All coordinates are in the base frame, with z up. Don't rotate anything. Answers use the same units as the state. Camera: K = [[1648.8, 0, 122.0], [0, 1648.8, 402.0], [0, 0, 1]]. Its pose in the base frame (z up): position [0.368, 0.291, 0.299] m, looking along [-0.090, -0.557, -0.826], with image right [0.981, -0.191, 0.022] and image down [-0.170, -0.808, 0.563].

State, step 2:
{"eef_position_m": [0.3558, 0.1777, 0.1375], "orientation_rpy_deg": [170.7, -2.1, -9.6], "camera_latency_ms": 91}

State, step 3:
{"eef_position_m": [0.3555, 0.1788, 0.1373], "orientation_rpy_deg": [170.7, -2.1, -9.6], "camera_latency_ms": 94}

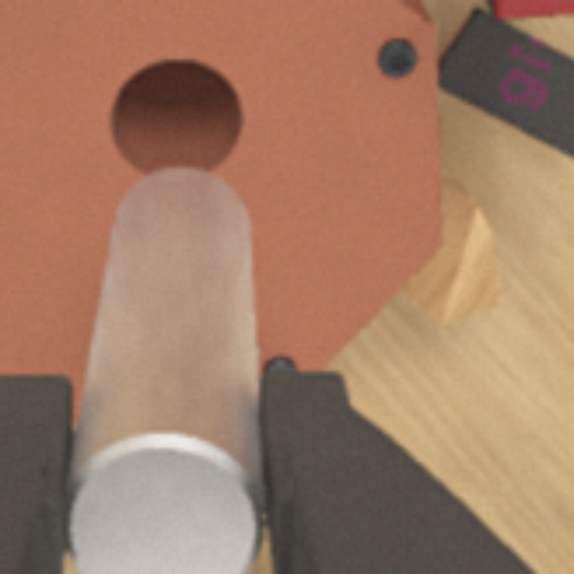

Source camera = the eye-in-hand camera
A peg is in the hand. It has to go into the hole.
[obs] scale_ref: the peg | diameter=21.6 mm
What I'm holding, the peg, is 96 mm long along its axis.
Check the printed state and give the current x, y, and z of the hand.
[0.3555, 0.1788, 0.1373]
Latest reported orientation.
[170.7, -2.1, -9.6]
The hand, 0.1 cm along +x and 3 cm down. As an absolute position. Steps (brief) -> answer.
Now at [0.3555, 0.1788, 0.1373]
Move by [0.0010, 0.0000, -0.0300]
x: 0.3555 + 0.0010 = 0.3565
y: 0.1788 + 0.0000 = 0.1788
z: 0.1373 - 0.0300 = 0.1073
Answer: [0.3565, 0.1788, 0.1073]
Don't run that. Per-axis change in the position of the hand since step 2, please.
[-0.0003, 0.0011, -0.0002]
